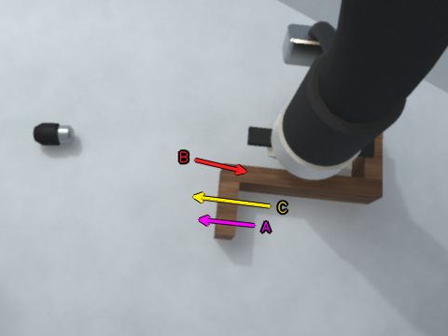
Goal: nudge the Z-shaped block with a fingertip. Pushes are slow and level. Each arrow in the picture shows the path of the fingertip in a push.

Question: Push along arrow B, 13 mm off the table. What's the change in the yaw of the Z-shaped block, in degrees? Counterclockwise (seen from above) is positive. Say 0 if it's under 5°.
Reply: 0
